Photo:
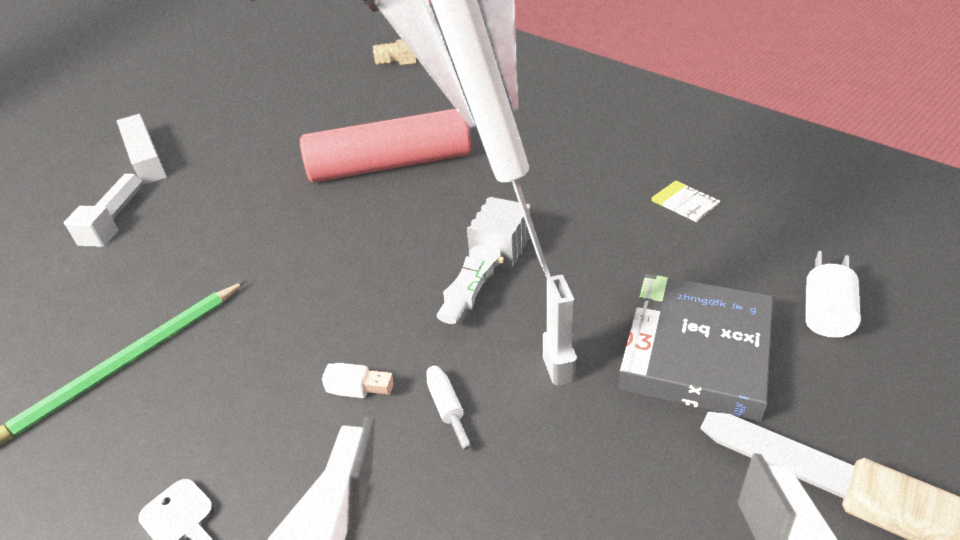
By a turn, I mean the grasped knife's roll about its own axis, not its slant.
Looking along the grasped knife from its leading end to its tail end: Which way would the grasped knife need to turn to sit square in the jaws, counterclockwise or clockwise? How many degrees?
0°

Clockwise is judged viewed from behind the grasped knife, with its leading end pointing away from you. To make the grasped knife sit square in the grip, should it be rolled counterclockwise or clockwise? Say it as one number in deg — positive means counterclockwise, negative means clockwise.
0
